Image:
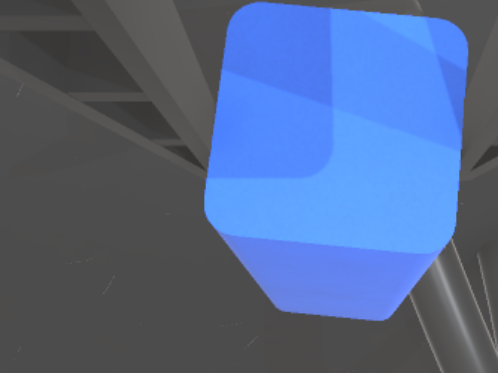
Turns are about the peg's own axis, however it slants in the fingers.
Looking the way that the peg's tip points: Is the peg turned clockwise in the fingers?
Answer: Yes

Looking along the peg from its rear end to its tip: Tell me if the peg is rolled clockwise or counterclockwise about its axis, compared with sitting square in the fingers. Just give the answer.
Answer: Clockwise

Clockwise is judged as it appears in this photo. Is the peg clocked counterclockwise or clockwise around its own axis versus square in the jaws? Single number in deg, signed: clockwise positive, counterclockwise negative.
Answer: +6

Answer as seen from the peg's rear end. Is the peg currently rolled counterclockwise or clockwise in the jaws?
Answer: Clockwise
